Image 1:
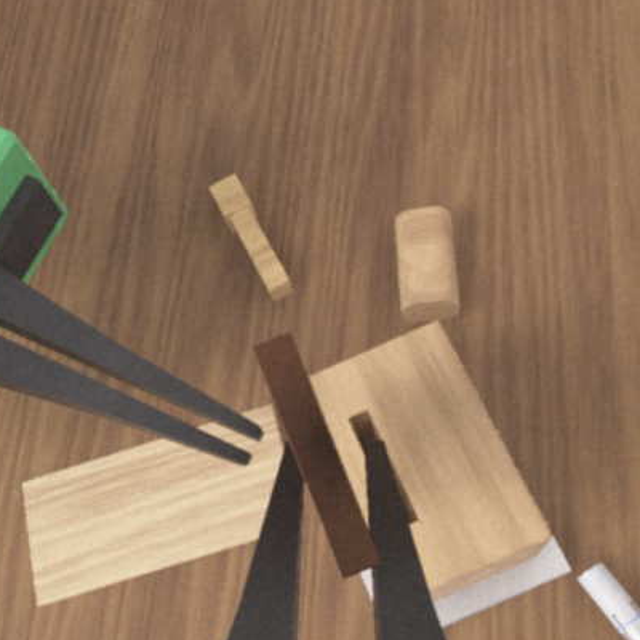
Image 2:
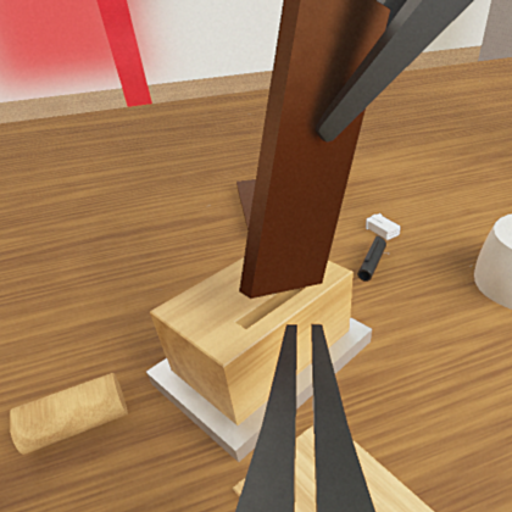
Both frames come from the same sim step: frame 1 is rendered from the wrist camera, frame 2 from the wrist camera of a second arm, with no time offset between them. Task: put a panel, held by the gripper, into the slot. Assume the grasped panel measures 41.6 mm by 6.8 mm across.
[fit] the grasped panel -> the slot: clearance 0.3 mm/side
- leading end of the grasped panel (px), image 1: (325, 447)
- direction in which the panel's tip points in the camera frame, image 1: [0.00, -0.01, 1.00]

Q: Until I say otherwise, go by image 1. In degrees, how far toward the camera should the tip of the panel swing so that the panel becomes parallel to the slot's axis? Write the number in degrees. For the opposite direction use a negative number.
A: +21

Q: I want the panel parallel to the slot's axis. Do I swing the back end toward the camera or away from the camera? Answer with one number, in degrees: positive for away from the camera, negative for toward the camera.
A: +21
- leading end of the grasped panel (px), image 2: (283, 287)
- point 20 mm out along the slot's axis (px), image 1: (377, 448)
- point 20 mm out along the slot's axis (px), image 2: (271, 265)
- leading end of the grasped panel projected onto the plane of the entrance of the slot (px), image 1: (334, 465)
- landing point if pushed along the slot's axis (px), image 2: (286, 323)
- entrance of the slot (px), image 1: (382, 467)
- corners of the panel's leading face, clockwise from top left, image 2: (238, 292), (311, 278), (322, 284), (250, 299)

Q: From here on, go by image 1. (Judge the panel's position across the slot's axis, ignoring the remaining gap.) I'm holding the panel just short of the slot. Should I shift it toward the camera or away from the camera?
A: I should shift it toward the camera.

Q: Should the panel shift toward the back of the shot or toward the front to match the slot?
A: Toward the front

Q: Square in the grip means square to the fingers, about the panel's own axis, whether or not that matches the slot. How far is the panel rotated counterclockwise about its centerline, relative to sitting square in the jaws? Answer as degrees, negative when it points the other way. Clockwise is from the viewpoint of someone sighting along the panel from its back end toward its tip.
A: +21
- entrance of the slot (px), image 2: (274, 301)
